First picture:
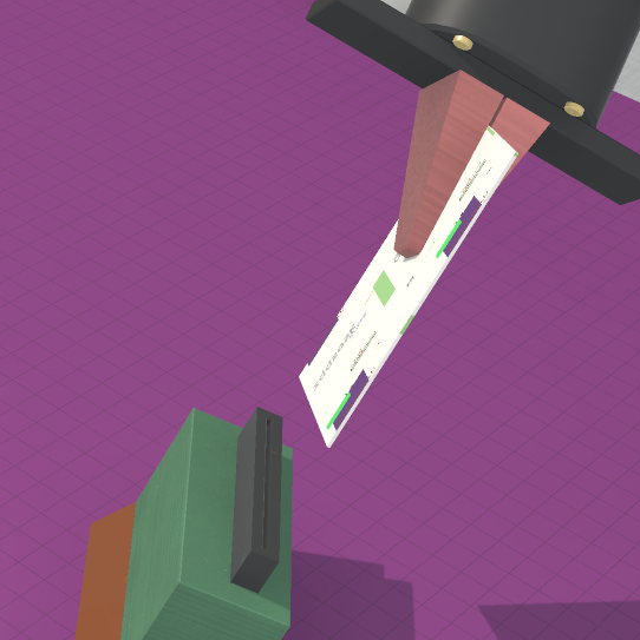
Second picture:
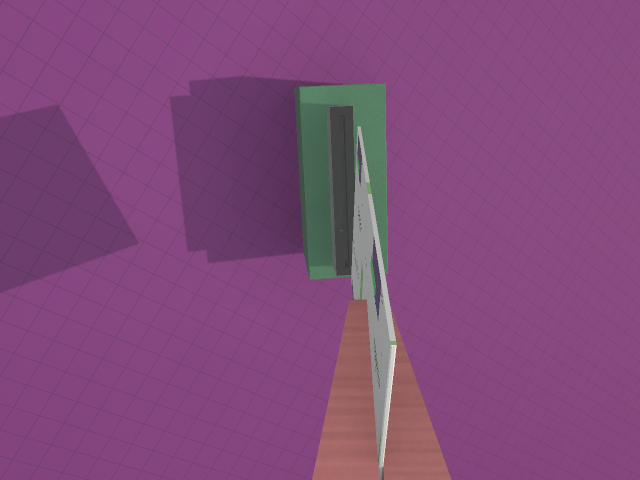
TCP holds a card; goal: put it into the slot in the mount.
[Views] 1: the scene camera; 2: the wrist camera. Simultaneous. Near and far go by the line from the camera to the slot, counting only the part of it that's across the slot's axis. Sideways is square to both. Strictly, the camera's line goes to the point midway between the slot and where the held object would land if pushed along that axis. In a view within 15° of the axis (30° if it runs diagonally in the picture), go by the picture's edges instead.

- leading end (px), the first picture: (313, 411)
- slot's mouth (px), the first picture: (267, 480)
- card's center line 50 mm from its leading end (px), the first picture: (416, 249)
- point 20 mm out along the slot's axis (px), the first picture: (302, 428)
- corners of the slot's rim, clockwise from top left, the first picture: (267, 420), (271, 422), (267, 545), (263, 544)
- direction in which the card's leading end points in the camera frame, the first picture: [-0.51, 0.83, 0.21]
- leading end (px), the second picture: (355, 208)
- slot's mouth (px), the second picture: (344, 194)
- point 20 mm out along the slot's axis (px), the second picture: (352, 204)
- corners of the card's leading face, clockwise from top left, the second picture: (357, 131), (360, 131), (354, 274), (351, 274)
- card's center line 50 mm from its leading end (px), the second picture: (367, 317)
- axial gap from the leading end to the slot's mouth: 26.2 mm
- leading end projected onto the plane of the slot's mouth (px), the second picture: (344, 194)
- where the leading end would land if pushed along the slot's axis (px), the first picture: (267, 480)
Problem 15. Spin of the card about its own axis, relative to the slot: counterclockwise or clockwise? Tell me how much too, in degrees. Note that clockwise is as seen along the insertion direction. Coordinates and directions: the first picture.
clockwise, 2 degrees
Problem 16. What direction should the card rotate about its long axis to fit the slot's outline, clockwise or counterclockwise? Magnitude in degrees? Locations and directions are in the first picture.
counterclockwise, 2 degrees
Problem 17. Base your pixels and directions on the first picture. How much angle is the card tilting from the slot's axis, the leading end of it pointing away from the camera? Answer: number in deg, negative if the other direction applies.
-20
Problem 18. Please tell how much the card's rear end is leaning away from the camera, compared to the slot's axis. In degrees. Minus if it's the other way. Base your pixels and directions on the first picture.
20
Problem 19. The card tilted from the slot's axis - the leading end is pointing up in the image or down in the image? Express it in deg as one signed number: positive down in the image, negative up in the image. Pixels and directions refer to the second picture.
-19
